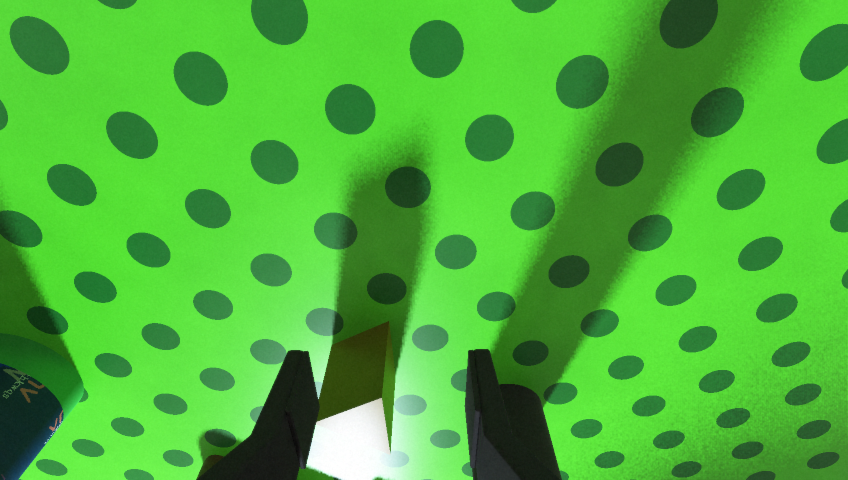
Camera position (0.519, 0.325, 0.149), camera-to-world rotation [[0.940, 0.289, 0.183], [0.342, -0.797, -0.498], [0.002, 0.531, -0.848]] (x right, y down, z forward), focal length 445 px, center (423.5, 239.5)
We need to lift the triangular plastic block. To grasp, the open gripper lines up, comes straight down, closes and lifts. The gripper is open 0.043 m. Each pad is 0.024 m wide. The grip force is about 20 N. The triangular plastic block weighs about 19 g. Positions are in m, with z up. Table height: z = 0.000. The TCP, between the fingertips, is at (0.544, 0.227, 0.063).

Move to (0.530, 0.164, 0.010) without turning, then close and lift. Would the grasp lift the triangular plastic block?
No.

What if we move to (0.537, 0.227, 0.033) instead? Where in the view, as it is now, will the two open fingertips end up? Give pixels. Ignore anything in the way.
(311, 303) and (438, 302)

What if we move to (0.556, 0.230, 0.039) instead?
(364, 323) and (495, 323)
